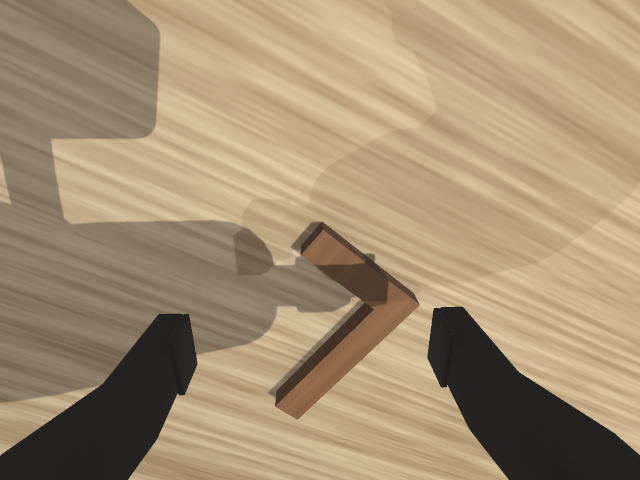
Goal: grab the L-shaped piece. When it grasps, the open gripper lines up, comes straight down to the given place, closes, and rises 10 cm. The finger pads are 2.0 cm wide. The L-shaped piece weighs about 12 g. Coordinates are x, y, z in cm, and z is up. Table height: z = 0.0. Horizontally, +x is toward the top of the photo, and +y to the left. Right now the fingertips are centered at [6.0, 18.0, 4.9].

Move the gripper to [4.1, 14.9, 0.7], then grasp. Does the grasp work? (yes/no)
yes
